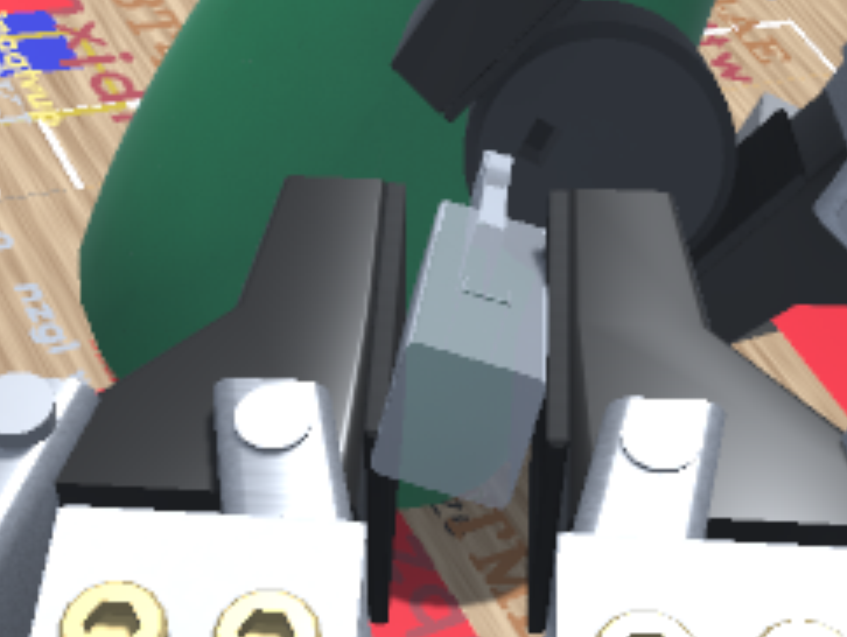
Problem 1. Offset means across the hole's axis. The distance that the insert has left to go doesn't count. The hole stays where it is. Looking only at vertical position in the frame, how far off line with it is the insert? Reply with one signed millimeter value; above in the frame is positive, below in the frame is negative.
+2.3 mm
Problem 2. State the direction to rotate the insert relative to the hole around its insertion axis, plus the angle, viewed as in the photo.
clockwise, 12°
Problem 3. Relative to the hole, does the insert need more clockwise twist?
Yes.
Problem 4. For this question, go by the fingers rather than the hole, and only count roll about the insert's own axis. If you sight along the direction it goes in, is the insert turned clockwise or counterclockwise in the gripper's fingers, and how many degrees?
Clockwise, 14 degrees
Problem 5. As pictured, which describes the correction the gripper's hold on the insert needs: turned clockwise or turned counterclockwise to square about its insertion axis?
It needs to be turned counterclockwise.
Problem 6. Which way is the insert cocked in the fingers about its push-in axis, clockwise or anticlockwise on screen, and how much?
clockwise, 14°
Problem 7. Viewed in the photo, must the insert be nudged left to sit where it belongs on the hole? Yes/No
No
